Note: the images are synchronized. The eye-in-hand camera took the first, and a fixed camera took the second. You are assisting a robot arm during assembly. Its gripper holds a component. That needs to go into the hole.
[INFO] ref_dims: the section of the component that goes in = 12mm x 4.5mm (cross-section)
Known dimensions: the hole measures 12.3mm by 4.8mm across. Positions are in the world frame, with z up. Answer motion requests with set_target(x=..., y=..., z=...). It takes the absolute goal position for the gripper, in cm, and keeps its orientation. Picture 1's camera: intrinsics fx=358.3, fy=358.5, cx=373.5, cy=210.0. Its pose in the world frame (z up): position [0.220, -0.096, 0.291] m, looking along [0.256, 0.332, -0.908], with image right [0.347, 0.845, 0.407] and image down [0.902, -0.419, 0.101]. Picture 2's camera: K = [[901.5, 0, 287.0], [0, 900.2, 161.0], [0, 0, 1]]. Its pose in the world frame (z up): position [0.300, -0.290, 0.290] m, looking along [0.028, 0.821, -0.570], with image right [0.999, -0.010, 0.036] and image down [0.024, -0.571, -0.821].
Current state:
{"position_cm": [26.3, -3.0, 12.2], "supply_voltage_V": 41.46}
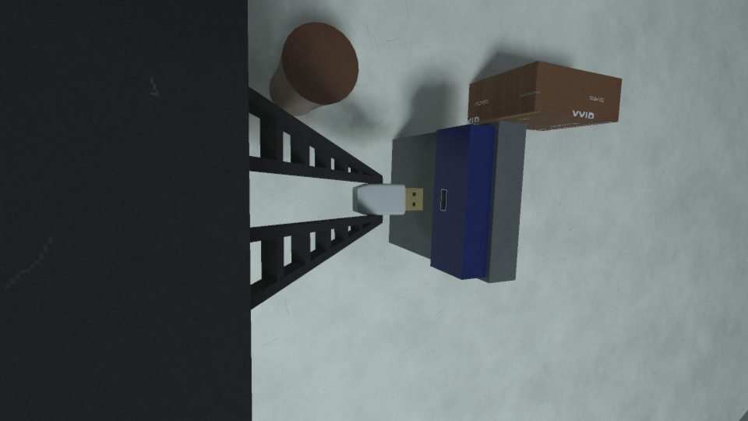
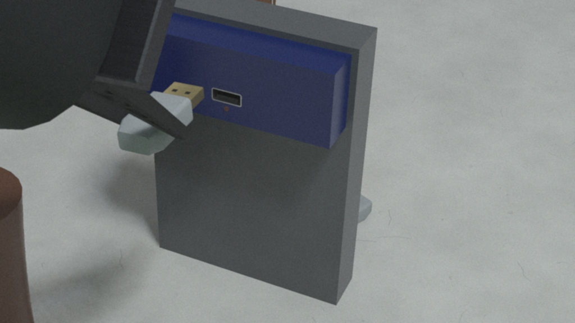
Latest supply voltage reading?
41.46 V

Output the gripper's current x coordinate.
26.3 cm

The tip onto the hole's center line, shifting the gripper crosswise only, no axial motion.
set_target(x=26.4, y=-3.1, z=10.5)

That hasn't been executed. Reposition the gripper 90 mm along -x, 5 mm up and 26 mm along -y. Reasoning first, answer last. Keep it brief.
Now at [26.3, -3.0, 12.2]
Move by [-9.0, -2.6, 0.5]
x: 26.3 - 9.0 = 17.3
y: -3.0 - 2.6 = -5.6
z: 12.2 + 0.5 = 12.7
So: set_target(x=17.3, y=-5.6, z=12.7)
